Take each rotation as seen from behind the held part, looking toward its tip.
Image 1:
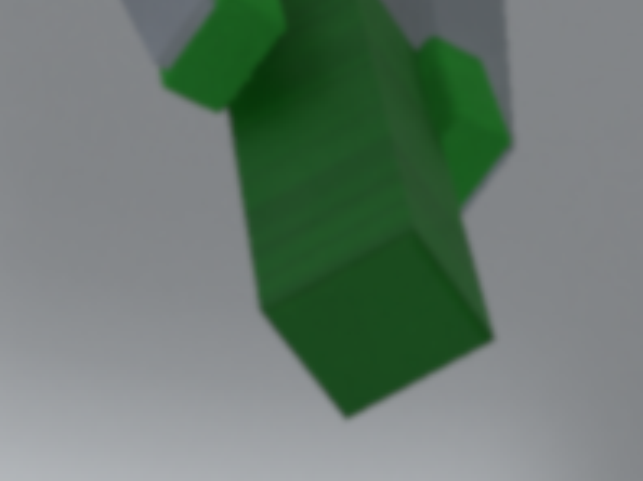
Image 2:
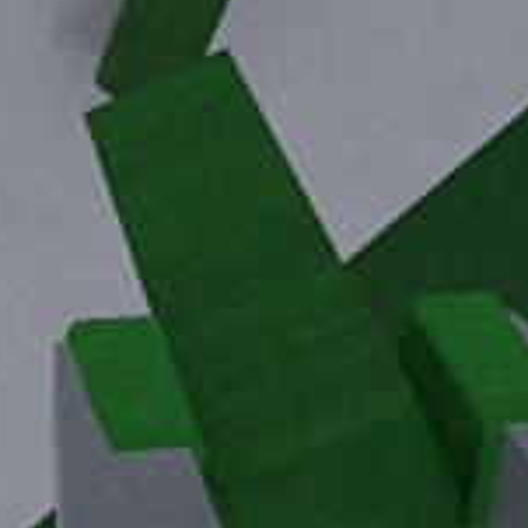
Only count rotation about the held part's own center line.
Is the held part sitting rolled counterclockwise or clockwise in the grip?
Counterclockwise
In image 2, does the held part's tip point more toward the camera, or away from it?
Away
